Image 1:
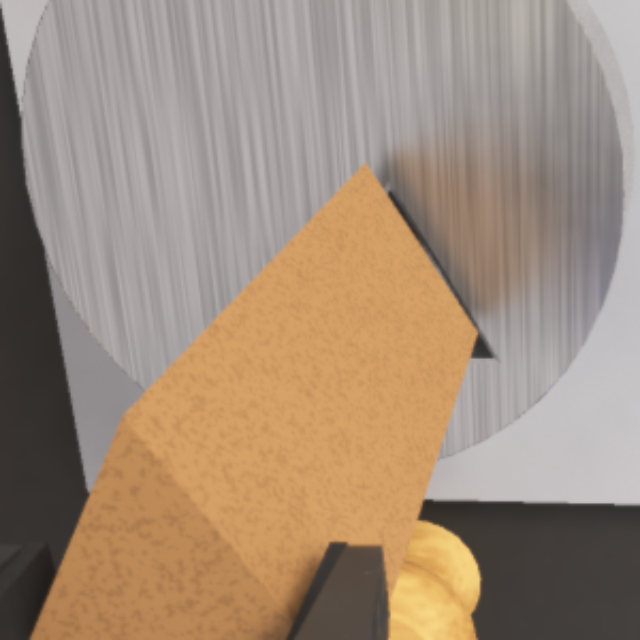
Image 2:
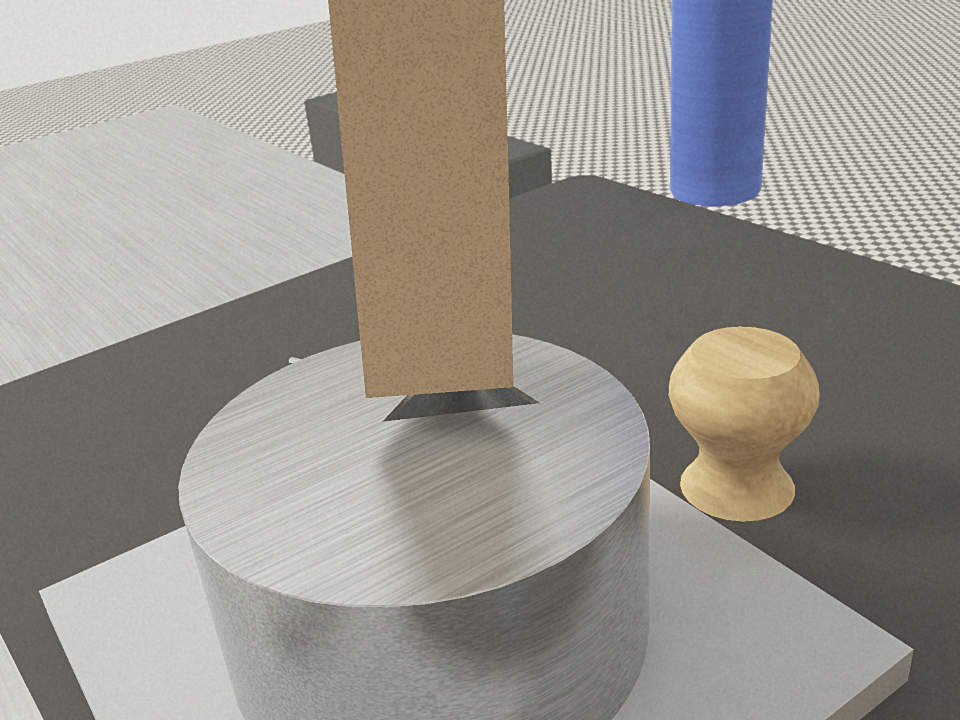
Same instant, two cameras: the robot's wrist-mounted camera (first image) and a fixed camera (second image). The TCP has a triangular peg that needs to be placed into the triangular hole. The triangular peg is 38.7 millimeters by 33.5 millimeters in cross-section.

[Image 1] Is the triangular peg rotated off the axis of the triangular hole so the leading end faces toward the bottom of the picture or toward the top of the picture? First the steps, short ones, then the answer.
Leading end at [376, 278]
50 mm back along its center line: [320, 367]
If it were straight, that would be at [305, 342]
The difference has a component of 25.0 px toward the bottom of the picture
At about 6.16 px/mm, that's 25.0 / 6.16 = 4.1 mm
Its tail end leans asin(4.1 / 50) = 5° that way, so its leading end points toward the top of the picture
=> Up
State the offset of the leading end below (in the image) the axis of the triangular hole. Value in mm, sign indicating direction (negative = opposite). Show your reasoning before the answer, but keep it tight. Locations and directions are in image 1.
Leading end at [376, 278], triangular hole at [396, 304]
Gap along the axis ≈ 8.4 mm
Pushed straight in, it lands at [386, 269]
Its miss has a component of 34.1 px toward the top of the picture
Scale that way ≈ 4.89 px/mm
Offset = 34.1 / 4.89 = 7.0 mm
=> -7.0
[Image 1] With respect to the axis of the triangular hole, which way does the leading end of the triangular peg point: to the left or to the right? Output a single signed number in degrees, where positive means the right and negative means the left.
-2
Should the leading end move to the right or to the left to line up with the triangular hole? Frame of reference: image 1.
Right
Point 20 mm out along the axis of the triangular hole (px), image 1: [374, 327]
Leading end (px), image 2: [437, 373]
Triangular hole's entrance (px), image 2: [458, 388]
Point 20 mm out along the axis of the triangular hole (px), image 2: [451, 325]
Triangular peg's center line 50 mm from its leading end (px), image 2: [426, 194]
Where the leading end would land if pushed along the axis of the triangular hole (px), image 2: [440, 400]
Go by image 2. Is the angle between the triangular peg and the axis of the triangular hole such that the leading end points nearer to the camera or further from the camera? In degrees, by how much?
Nearer, 4°
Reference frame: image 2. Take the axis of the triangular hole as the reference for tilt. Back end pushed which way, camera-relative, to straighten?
Toward the camera.
